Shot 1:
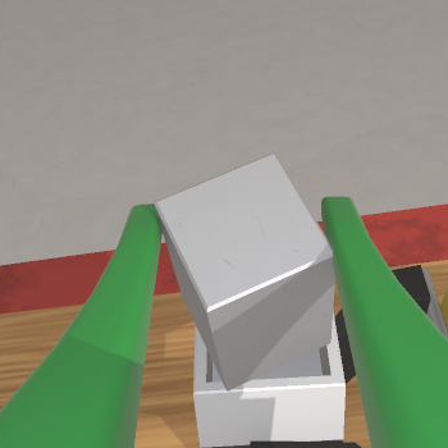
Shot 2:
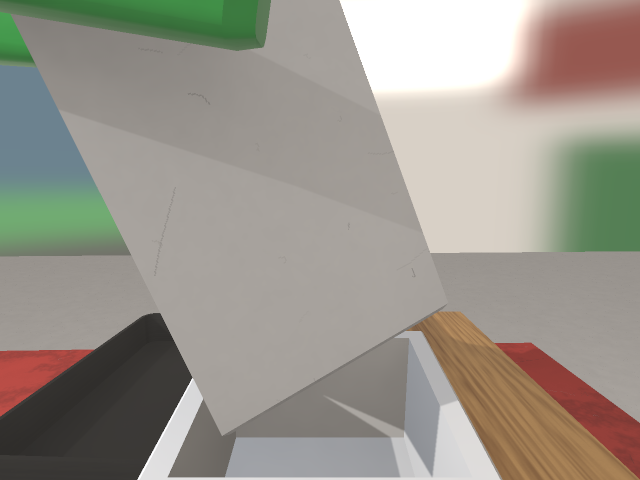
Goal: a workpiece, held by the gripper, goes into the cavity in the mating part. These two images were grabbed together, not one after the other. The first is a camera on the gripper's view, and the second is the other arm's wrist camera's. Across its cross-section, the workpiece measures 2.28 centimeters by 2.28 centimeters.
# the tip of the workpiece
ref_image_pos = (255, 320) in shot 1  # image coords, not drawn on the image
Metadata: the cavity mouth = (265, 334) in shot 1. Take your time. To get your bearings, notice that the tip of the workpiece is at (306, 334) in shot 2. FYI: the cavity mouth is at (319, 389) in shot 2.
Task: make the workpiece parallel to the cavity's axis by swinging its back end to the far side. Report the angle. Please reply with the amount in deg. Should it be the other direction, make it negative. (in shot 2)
-2
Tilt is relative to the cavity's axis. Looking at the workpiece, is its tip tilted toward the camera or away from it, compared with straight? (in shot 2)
toward
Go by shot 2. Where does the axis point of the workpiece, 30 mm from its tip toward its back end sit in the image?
(192, 70)
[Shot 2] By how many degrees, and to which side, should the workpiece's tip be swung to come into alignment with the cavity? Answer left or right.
22 degrees, left
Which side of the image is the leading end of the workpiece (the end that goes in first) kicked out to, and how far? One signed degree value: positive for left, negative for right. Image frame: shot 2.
-22°
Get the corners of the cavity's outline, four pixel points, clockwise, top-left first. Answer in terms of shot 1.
(207, 298), (318, 292), (331, 375), (206, 382)
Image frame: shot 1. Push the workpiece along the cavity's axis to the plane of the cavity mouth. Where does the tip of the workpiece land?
(256, 340)
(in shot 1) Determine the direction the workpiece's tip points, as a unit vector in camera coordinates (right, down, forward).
[0.05, 0.50, 0.87]
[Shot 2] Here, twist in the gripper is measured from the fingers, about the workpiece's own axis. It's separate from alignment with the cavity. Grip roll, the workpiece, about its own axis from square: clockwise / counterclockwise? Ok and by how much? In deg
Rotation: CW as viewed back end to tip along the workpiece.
counterclockwise, 23°
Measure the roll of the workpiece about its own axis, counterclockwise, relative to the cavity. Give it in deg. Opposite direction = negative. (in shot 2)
22
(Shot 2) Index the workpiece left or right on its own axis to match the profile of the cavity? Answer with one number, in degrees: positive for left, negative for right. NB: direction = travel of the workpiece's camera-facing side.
22
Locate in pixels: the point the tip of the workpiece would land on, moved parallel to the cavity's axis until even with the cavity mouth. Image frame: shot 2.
(307, 379)
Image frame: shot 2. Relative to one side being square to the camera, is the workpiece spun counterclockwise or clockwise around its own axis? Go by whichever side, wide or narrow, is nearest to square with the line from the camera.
counterclockwise
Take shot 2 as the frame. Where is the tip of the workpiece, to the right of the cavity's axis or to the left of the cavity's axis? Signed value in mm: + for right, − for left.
-1.4
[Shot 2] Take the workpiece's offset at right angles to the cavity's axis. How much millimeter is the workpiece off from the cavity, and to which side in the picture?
1.4 mm to the left
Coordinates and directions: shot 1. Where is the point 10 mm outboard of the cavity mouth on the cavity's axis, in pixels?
(264, 299)
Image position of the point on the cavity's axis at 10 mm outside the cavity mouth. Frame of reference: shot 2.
(319, 304)
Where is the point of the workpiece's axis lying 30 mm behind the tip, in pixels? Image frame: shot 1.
(245, 248)
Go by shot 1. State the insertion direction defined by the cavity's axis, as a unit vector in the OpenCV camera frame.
[0.03, 0.78, 0.62]
